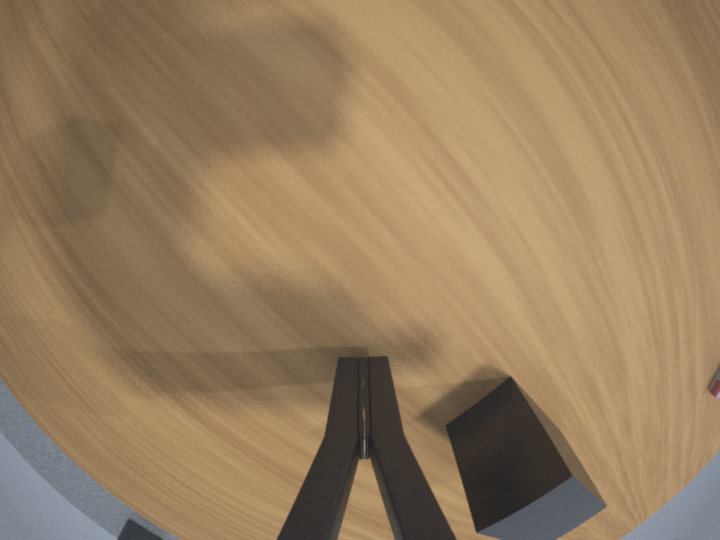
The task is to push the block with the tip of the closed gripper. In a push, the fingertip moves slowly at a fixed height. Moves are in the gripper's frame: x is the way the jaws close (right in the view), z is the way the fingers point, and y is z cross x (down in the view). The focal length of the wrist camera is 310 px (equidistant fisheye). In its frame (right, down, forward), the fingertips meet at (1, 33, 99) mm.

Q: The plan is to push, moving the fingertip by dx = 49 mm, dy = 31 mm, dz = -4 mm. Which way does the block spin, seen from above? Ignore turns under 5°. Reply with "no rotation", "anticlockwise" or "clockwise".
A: no rotation

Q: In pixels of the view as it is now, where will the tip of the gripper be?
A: (484, 424)

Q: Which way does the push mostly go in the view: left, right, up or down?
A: right

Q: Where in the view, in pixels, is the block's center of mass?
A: (531, 471)

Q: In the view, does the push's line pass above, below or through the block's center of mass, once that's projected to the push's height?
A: Through it

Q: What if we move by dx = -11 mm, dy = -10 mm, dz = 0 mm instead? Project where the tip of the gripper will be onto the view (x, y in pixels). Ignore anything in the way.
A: (326, 349)

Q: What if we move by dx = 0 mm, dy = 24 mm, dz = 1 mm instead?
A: (363, 413)
